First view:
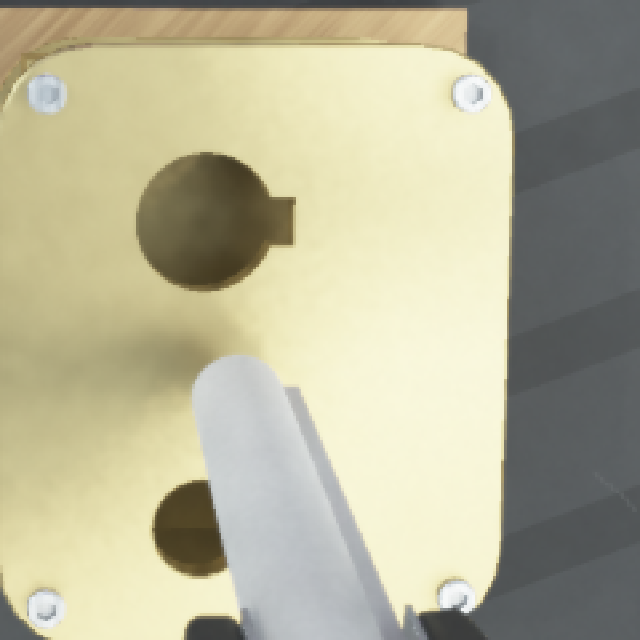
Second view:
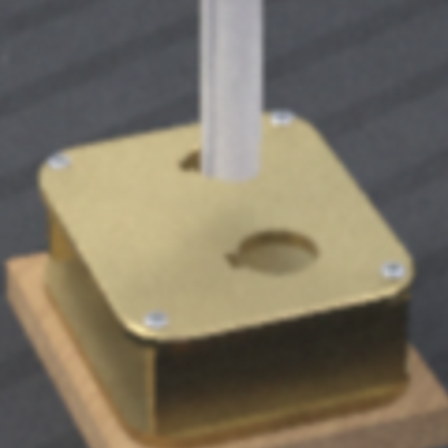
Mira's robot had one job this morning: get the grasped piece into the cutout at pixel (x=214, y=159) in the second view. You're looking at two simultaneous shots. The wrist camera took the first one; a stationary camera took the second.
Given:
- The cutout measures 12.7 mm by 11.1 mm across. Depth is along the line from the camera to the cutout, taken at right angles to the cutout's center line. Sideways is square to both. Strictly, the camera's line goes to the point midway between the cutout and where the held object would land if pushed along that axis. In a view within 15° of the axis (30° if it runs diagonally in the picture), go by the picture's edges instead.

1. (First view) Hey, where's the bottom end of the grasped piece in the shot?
(237, 398)

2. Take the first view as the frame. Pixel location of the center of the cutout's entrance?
(201, 529)

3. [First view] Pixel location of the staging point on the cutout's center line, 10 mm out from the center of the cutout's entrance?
(217, 565)

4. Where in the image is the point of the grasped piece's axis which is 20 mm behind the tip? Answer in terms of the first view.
(265, 489)

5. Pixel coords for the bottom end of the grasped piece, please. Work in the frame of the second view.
(234, 170)

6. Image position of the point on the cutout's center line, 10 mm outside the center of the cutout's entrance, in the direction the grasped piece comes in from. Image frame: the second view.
(213, 116)

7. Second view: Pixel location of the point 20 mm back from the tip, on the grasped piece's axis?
(235, 74)

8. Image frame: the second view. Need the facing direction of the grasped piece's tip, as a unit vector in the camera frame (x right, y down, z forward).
[0.00, 0.95, 0.31]

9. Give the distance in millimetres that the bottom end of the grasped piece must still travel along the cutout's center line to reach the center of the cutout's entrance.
8.3 mm

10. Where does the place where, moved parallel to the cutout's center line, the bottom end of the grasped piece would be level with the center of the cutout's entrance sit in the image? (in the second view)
(234, 207)

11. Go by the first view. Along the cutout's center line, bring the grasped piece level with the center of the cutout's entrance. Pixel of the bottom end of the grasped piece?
(223, 376)

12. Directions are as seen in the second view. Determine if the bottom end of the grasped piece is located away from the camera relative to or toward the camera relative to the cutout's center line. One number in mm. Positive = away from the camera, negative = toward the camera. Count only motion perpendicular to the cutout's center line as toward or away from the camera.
-17.2

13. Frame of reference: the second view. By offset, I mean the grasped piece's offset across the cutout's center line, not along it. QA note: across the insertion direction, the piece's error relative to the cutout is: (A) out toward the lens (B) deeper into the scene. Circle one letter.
A

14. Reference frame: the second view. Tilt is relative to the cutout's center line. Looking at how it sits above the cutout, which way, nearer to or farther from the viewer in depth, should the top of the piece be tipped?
Toward the viewer

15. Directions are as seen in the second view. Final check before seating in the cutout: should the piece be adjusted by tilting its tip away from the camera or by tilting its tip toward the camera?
It should be adjusted by tilting its tip 8° away from the camera.

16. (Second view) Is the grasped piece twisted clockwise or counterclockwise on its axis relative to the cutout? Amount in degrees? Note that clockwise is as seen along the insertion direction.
2° counterclockwise

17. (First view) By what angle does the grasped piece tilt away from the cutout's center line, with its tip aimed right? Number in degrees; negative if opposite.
7

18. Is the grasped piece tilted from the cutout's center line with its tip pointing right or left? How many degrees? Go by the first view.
7° right
